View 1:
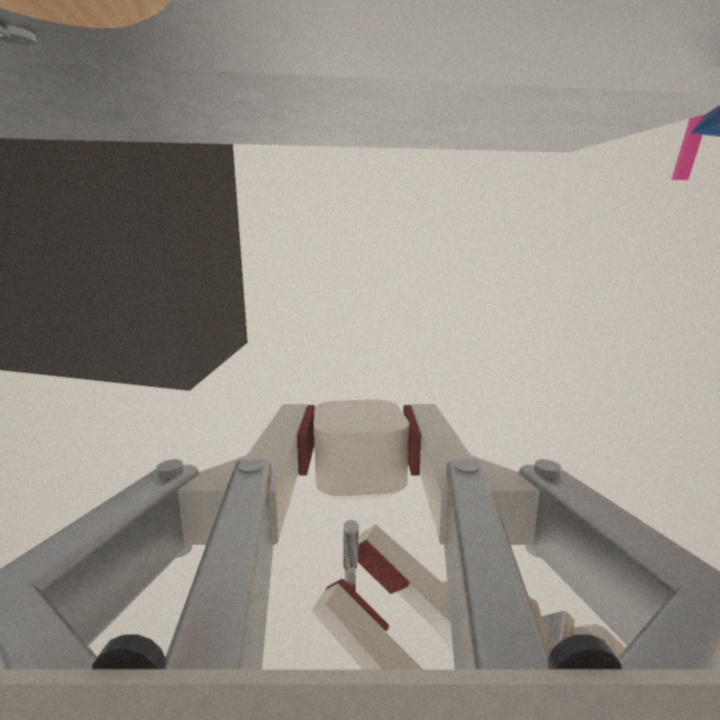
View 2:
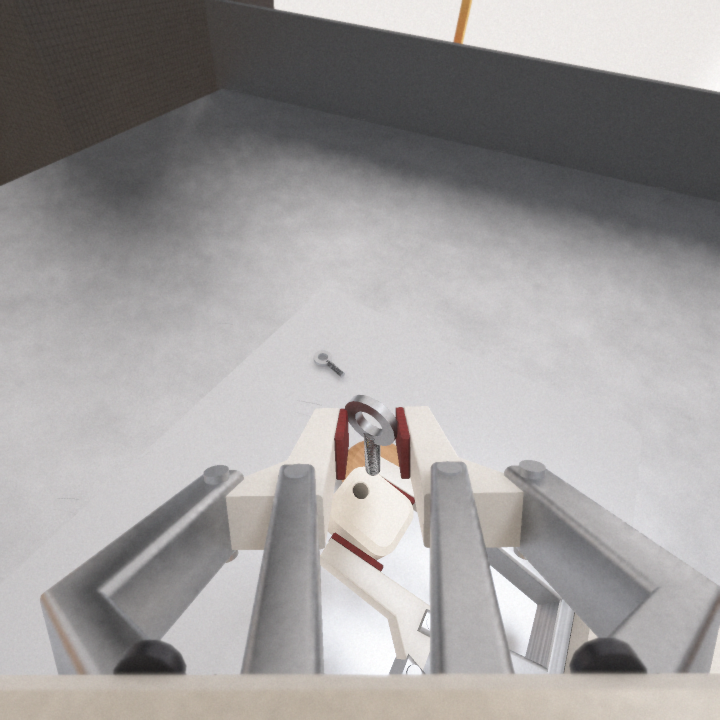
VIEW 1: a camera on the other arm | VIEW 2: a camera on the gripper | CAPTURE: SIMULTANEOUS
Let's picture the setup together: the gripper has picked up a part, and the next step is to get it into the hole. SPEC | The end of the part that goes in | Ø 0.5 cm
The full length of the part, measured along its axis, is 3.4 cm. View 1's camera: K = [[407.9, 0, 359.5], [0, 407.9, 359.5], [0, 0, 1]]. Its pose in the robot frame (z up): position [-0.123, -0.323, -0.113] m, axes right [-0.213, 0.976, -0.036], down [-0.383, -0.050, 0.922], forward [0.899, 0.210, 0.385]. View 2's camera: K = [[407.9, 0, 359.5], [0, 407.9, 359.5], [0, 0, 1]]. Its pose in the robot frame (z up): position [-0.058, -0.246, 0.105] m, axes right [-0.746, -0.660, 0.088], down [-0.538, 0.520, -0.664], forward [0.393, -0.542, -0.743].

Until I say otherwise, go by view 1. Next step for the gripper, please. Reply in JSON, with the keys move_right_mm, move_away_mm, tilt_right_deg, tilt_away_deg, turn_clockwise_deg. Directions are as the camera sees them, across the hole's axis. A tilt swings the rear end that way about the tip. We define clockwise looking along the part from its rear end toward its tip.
{"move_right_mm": 0.3, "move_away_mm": -1.7, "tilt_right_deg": 1, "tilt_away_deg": -20, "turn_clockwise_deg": 0}
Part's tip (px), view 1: [351, 525]
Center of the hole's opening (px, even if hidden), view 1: [351, 466]
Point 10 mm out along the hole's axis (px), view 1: [351, 498]
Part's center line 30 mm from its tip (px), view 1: [349, 582]
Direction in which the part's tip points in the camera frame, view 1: [0.03, -0.86, -0.51]
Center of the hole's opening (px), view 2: [361, 490]
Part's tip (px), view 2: [372, 469]
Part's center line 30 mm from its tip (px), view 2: [371, 411]
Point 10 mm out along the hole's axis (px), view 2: [368, 482]
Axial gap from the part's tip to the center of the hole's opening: 20 mm
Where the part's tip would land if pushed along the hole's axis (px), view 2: [357, 487]
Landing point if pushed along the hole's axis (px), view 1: [350, 464]
